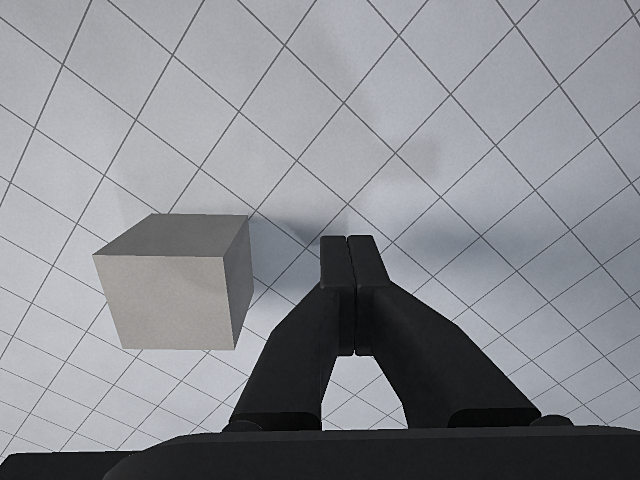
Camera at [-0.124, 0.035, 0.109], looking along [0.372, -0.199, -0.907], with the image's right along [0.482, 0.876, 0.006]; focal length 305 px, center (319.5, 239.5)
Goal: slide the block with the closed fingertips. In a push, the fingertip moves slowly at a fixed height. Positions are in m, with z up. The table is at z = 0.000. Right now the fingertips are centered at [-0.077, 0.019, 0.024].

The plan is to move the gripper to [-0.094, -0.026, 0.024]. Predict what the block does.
It slides along with almost no turn.
